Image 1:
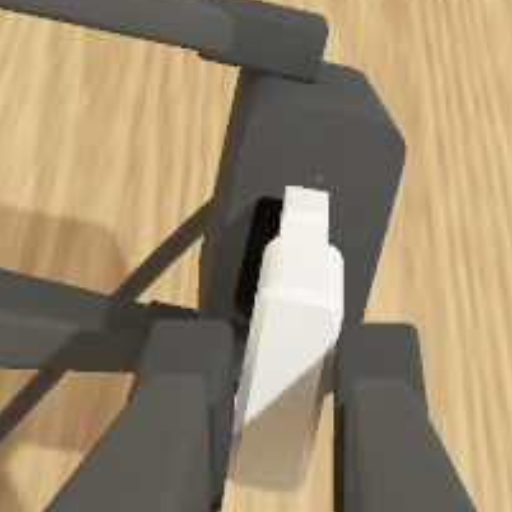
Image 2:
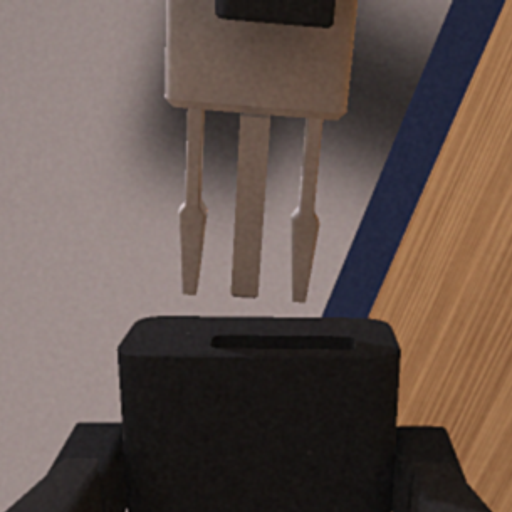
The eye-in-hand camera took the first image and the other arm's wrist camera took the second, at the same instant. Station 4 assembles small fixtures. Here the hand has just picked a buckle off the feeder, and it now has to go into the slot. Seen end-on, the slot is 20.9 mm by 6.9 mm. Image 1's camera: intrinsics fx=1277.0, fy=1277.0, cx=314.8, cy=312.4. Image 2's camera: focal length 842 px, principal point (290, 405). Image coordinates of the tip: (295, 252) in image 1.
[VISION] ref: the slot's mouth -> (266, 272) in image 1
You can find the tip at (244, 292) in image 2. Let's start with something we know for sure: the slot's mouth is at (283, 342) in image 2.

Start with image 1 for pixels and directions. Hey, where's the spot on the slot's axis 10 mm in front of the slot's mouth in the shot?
(269, 298)
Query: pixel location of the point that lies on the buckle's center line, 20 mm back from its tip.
(289, 315)
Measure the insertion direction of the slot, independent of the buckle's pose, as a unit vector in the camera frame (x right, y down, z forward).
[-0.07, -0.36, 0.93]
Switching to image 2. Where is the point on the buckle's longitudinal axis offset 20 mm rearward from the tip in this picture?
(253, 150)
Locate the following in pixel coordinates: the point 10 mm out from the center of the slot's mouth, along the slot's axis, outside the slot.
(283, 273)
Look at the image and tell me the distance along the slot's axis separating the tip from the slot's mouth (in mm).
6.7
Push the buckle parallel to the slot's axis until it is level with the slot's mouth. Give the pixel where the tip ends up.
(245, 337)
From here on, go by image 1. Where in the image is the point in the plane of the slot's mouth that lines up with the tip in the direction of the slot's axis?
(292, 236)
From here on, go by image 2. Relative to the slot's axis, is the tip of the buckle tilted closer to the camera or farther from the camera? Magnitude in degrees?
5° farther
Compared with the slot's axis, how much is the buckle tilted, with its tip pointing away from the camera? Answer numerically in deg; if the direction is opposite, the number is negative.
5
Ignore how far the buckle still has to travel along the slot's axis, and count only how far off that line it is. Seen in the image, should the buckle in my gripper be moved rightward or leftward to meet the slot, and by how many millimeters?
Rightward, 5.6 mm
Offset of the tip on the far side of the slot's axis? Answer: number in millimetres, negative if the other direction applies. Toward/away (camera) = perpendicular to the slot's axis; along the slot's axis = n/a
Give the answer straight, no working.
2.5
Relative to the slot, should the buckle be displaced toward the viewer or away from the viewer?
Toward the viewer
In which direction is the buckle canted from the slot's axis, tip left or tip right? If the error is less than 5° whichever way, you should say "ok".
ok
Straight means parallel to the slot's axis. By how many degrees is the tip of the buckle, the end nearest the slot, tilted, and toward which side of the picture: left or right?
4° to the left
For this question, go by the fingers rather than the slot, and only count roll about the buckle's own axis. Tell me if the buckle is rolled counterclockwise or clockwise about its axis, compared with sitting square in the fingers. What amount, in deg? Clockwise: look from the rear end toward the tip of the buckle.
10° clockwise
